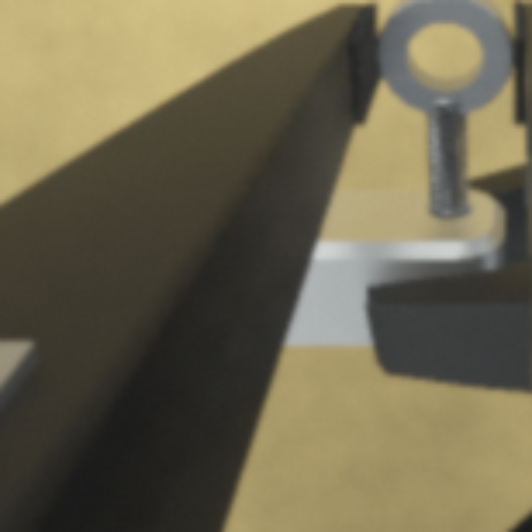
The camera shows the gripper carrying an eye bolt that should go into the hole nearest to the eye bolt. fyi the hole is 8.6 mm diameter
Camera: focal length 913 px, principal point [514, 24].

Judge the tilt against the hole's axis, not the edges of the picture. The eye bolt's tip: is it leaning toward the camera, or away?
away
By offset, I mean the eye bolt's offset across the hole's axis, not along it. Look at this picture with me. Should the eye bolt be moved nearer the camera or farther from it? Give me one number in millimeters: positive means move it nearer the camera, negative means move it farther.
-4.5 mm
